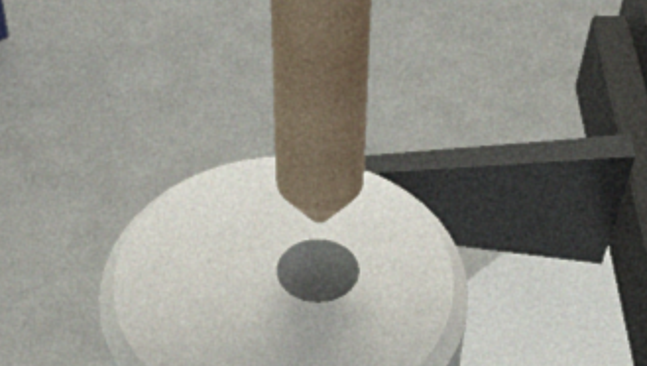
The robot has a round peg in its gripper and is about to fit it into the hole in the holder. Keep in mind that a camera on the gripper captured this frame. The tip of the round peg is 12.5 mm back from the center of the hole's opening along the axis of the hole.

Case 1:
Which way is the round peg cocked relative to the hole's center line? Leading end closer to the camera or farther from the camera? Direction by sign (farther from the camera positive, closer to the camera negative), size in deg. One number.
0
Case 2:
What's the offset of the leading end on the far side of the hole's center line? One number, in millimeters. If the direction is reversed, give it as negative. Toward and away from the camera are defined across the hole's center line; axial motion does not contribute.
-2.4
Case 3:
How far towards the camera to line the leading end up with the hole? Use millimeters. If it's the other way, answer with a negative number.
-2.4
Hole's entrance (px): [317, 269]
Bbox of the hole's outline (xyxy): [276, 239, 359, 302]
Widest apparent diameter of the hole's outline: 83 px
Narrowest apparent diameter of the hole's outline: 63 px
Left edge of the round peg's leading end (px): [309, 215]
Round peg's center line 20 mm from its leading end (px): [320, 85]
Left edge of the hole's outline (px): [276, 269]
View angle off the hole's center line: 40°
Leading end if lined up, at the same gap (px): [318, 200]
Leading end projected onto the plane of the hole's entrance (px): [319, 285]
